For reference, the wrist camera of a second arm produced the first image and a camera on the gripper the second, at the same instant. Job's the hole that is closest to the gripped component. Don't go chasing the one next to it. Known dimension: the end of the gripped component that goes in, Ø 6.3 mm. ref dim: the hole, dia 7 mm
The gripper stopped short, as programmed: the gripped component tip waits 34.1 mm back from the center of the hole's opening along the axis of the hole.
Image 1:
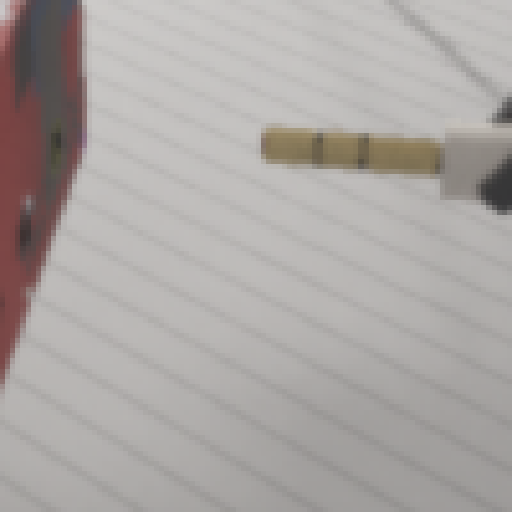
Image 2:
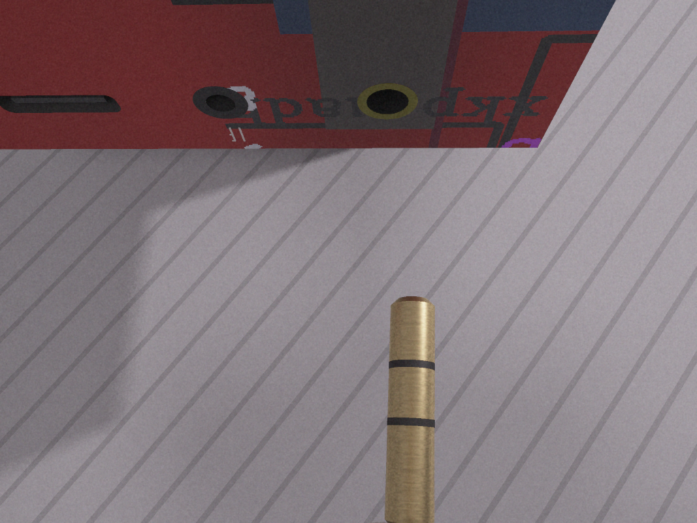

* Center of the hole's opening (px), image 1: x=56, y=146
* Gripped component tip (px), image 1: x=262, y=143
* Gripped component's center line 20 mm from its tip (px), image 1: x=382, y=154
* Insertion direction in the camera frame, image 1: [-0.99, -0.06, 0.11]
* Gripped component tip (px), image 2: x=412, y=300
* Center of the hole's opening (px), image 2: x=387, y=102
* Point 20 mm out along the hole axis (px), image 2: x=387, y=212
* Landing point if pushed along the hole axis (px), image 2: x=409, y=99
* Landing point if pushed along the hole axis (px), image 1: x=60, y=132
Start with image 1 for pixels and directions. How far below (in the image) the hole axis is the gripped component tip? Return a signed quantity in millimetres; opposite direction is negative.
-2.4
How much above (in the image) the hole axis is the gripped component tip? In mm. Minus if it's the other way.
2.4
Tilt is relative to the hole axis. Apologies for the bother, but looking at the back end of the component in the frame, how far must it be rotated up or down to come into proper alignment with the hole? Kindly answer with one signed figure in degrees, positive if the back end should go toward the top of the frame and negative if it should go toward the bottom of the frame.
+2°
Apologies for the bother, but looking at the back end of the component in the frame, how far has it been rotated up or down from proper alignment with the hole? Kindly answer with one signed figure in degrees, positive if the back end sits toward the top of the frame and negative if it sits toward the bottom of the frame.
-2°
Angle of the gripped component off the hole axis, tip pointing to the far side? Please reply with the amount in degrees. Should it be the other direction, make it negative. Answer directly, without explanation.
1
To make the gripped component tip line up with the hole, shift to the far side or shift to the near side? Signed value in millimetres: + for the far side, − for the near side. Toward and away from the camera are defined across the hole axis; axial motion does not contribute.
-2.7
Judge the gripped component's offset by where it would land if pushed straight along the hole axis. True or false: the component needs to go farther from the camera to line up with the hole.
False
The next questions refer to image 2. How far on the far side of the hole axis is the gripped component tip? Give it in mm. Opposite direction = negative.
-0.6
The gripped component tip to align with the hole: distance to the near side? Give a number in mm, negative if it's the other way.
-0.6
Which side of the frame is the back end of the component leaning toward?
Left
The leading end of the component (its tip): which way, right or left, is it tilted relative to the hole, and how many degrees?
Right, 2°
